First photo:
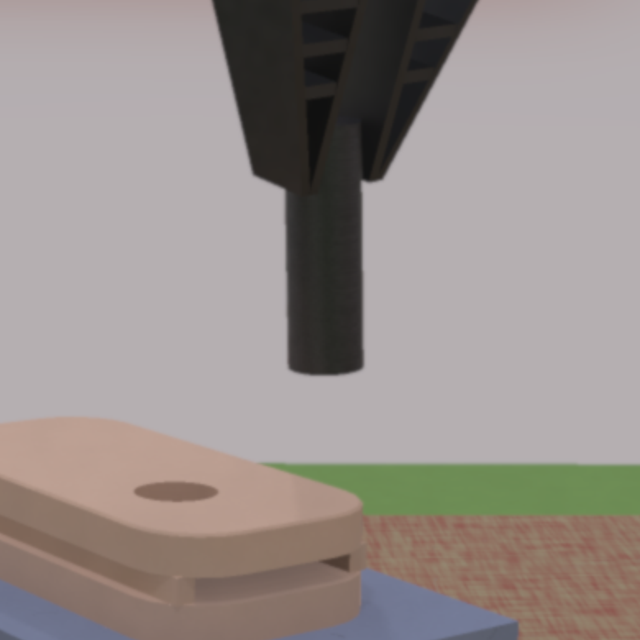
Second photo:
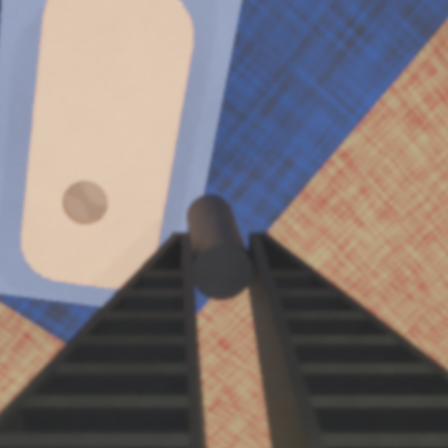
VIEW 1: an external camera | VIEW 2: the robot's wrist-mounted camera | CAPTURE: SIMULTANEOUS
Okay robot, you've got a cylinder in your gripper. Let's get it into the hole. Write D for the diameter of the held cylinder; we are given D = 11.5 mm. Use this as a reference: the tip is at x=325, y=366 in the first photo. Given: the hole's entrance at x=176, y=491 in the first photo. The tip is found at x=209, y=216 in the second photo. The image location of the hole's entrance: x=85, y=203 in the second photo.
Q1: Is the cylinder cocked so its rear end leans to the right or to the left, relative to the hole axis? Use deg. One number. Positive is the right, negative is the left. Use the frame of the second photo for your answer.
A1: -4
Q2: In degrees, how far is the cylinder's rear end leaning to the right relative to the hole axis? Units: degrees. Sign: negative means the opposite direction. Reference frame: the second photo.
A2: -4
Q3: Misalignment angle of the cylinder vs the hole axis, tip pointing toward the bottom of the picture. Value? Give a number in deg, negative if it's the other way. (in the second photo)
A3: -1
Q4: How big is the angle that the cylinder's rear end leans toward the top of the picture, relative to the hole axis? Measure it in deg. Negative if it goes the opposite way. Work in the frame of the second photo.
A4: -1
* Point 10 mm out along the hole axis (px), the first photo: x=176, y=421
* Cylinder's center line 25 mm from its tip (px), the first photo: x=323, y=202
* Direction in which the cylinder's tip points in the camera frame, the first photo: [0.02, 0.98, 0.20]
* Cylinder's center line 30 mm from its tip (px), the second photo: x=219, y=259
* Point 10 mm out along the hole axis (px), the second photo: x=83, y=212
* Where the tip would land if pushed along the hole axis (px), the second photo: x=202, y=202
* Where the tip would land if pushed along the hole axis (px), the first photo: x=323, y=459
